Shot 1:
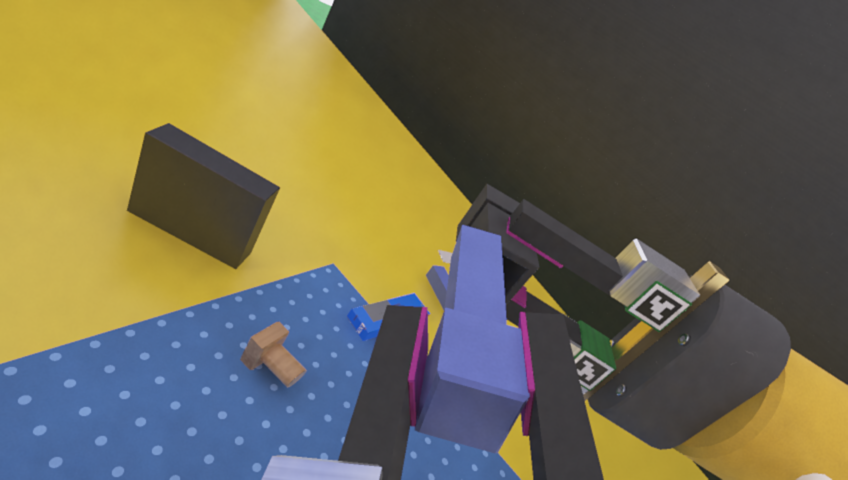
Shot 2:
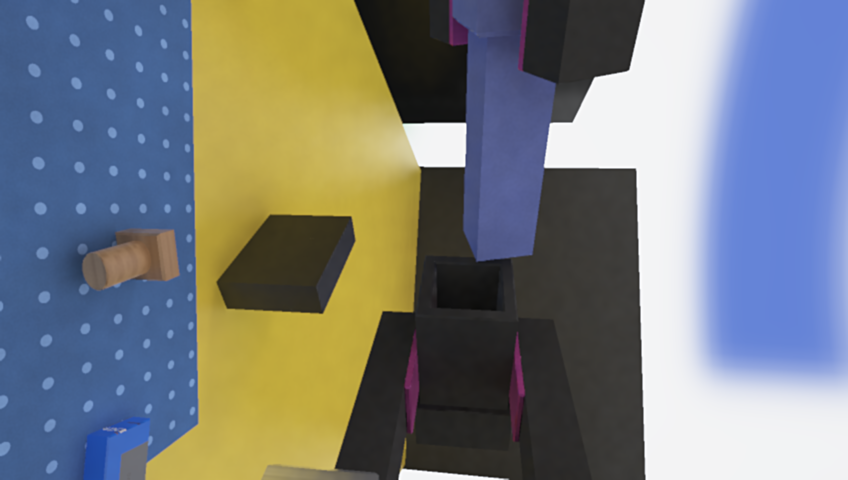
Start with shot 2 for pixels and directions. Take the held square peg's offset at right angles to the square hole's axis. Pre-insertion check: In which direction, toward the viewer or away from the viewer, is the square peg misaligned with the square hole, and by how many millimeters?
Away from the viewer, 14.5 mm
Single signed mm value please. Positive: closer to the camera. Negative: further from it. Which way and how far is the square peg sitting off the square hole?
-14.5
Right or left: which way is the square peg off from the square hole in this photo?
It's off to the right.
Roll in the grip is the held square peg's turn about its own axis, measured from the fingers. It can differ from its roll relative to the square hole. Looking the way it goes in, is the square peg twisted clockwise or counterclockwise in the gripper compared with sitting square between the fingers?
It's twisted clockwise in the gripper.
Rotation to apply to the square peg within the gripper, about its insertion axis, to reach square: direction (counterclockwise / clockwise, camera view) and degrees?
counterclockwise, 16°
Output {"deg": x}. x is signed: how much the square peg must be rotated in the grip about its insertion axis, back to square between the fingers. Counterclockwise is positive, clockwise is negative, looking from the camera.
{"deg": 16}
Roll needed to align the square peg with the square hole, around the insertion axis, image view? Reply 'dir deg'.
cw 15
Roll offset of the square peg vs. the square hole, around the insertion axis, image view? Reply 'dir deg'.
ccw 15
